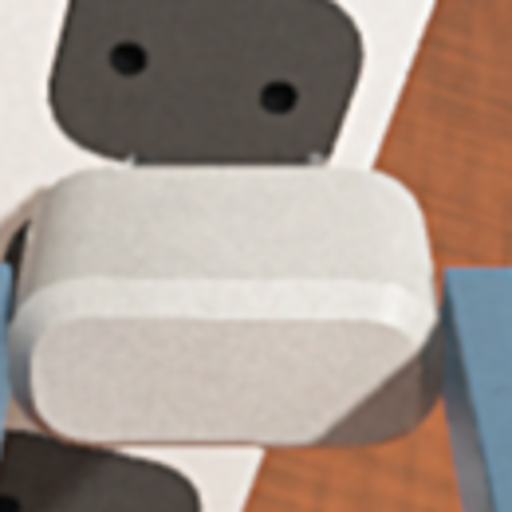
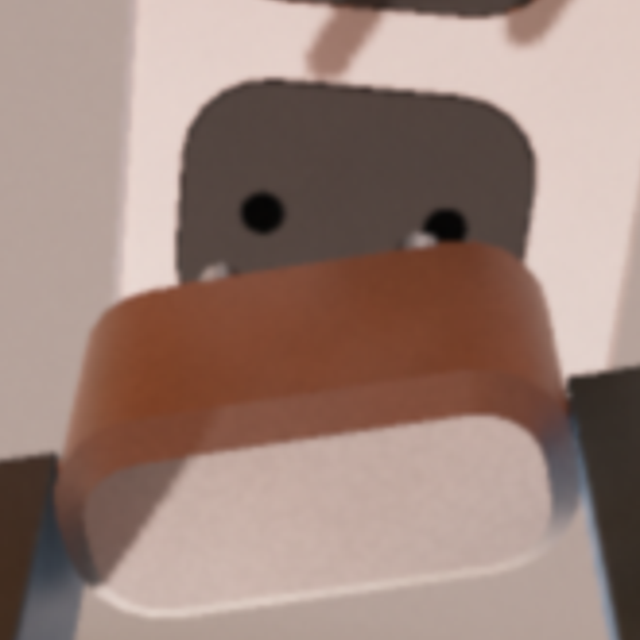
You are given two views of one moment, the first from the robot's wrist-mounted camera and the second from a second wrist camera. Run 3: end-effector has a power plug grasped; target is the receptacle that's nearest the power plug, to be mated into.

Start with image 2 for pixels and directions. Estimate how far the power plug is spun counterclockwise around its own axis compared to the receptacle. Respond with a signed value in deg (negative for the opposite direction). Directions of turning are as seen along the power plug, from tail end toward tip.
15
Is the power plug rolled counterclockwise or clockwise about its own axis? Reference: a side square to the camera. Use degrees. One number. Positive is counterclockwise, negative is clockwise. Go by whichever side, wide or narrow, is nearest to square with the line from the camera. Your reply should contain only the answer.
11
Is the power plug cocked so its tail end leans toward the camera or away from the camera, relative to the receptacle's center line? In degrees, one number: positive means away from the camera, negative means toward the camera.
3
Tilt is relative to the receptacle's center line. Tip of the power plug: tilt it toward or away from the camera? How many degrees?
Away, 3°
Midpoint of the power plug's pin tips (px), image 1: (227, 167)
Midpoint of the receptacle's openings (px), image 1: (204, 78)
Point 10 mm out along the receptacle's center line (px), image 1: (201, 116)
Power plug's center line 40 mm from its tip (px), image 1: (225, 358)
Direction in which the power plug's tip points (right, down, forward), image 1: [0.02, -0.52, 0.86]
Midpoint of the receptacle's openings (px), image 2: (354, 221)
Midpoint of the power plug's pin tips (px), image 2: (319, 267)
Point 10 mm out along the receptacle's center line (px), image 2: (355, 259)
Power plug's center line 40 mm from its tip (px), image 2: (316, 489)
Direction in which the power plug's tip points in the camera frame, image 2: [0.02, -0.52, 0.86]
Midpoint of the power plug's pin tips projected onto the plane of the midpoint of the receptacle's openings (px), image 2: (319, 201)
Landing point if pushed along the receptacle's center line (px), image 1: (229, 98)
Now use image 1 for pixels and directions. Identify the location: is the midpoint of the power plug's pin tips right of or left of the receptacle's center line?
Right
